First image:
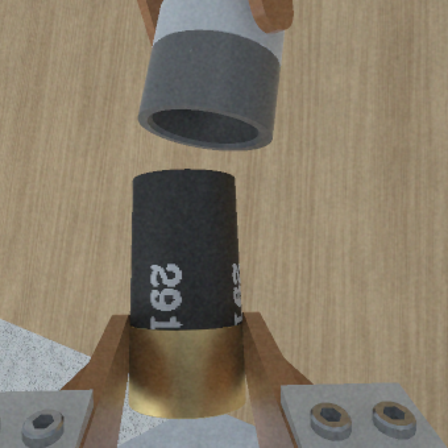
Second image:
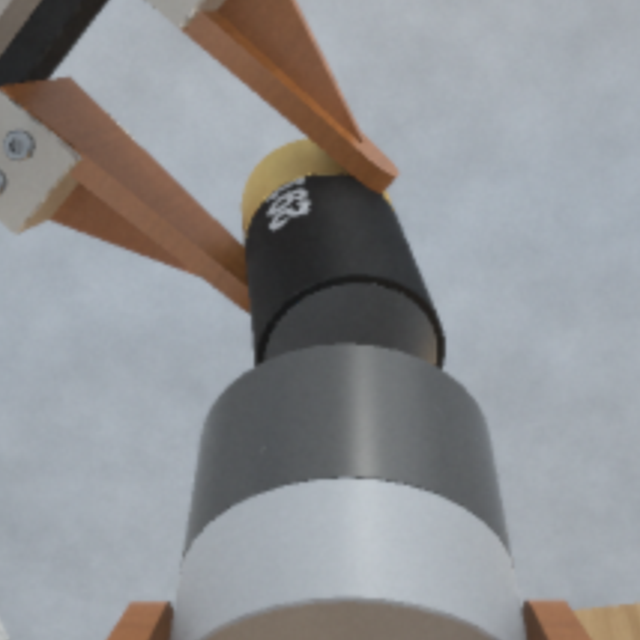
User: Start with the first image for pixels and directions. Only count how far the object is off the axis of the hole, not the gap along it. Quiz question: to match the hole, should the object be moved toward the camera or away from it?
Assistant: Away from it
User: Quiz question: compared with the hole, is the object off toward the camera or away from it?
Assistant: Toward it
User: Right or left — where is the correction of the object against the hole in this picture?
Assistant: Right
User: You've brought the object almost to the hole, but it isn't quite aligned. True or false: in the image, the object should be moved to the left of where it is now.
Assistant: False
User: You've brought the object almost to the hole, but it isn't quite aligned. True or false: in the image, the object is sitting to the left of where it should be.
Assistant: True
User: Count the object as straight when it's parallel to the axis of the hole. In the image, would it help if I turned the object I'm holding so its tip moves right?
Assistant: Yes
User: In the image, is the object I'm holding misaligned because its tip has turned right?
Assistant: No
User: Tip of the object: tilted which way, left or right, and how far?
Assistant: 10.3° to the left
